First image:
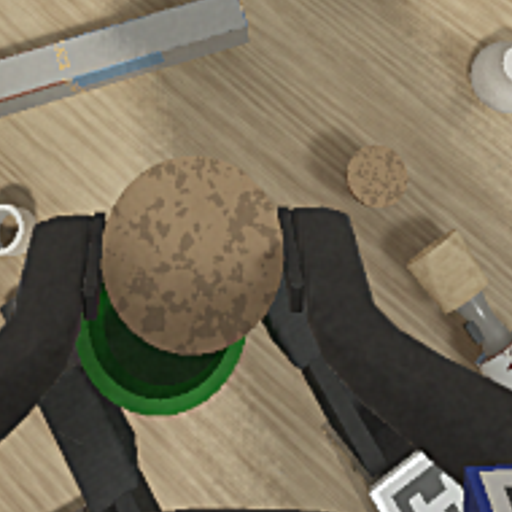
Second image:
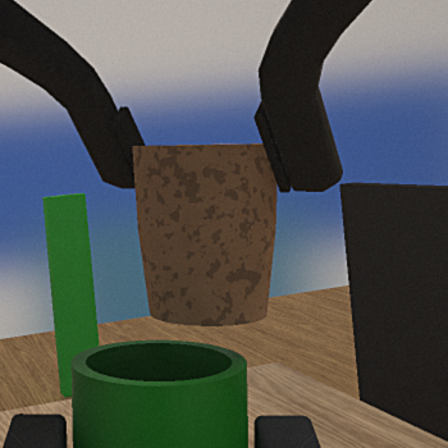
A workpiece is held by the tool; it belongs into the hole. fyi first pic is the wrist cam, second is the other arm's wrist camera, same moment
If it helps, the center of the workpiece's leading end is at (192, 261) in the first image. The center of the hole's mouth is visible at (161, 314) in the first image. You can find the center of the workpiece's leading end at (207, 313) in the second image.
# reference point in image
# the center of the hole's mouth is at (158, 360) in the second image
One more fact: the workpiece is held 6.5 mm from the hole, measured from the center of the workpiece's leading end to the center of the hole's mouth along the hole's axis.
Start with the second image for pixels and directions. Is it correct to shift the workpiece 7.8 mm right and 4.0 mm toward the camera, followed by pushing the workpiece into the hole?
Not yet. That move goes the wrong way. Shift the workpiece 7.8 mm left and 4.0 mm toward the camera. Then slide it straight in.
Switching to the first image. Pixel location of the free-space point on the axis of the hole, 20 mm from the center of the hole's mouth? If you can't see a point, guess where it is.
(156, 315)
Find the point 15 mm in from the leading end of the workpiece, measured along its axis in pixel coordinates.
(192, 255)
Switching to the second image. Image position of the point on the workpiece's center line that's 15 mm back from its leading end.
(205, 218)
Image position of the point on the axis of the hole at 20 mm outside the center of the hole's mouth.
(155, 230)
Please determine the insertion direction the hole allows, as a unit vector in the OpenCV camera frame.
[0.02, 1.00, 0.00]
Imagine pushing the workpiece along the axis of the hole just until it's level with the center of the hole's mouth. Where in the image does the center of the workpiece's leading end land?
(208, 354)
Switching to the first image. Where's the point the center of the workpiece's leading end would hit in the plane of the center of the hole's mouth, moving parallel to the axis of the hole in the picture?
(192, 263)
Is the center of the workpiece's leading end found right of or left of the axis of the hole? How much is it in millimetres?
4.8 mm right
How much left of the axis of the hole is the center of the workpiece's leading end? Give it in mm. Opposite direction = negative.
-4.8
